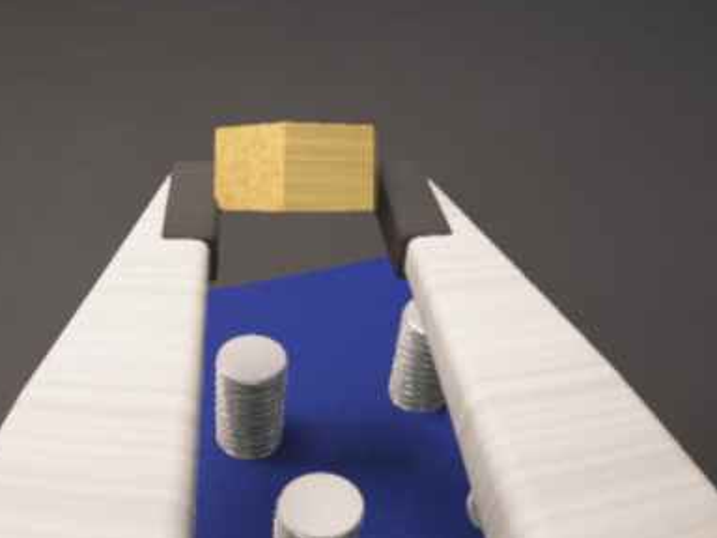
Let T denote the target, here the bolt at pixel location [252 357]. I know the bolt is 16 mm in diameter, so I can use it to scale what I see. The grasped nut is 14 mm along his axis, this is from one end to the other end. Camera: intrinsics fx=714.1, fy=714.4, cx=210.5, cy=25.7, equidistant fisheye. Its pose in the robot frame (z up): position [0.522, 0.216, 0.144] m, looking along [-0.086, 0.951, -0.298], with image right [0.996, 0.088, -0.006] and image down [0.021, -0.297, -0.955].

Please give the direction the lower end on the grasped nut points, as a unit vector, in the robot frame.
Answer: [0.02, -0.52, -0.85]

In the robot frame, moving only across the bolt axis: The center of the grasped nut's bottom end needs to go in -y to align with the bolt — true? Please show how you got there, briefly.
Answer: Move right ≈ -7.7 mm, along [1.00, -0.02, 0.00]
Move away from the camera ≈ 13.6 mm, along [0.02, 1.00, 0.00]
y: -7.7 × -0.02 + 13.6 × 1.0 = 13.8 mm
Answer: No

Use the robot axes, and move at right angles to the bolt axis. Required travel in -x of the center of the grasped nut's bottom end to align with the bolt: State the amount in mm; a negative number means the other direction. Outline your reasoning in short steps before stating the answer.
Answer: Move right ≈ -7.7 mm, along [1.00, -0.02, 0.00]
Move away from the camera ≈ 13.6 mm, along [0.02, 1.00, 0.00]
x: -7.7 × 1.0 + 13.6 × 0.02 = -7.4 mm
Answer: 7.4

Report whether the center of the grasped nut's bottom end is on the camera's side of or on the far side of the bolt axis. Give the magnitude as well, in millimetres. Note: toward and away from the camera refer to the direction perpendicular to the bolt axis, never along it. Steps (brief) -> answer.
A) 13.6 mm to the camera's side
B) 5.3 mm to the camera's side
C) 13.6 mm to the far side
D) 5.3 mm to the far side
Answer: Lower end at (300, 211), bolt at (252, 357)
Gap along the axis ≈ 47.4 mm
Pushed straight on, it lands at (285, 402)
Its miss has a component of 44.4 px towards the camera
Scale that way ≈ 3.26 px/mm
Offset = 44.4 / 3.26 = 13.6 mm
Answer: A

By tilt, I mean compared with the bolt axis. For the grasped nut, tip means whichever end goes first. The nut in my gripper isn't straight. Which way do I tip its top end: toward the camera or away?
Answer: Toward the camera.

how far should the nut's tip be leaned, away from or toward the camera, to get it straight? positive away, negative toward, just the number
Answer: +31°

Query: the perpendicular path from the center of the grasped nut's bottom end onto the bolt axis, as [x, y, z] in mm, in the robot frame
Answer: [-7.5, 13.8, 0.0]

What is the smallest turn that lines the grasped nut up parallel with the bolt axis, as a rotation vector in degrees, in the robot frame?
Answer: [32, 1, 0]

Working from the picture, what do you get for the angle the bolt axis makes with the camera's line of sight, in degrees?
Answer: 46°

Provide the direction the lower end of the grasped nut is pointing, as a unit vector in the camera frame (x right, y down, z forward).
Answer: [-0.02, 0.97, -0.24]
